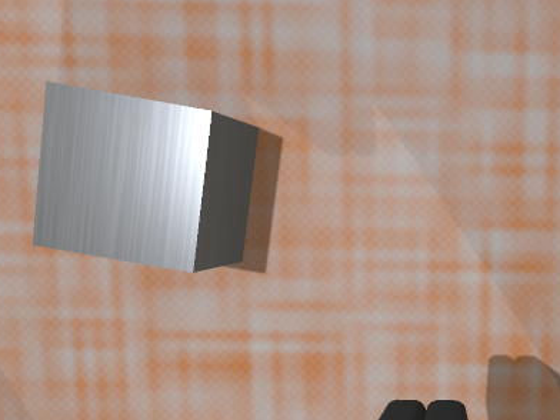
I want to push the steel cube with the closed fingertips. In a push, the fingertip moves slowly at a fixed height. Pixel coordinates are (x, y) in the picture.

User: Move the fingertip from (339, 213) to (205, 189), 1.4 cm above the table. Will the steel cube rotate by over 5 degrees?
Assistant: No

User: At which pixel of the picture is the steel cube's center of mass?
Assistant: (155, 181)

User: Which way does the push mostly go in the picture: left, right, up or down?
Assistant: left
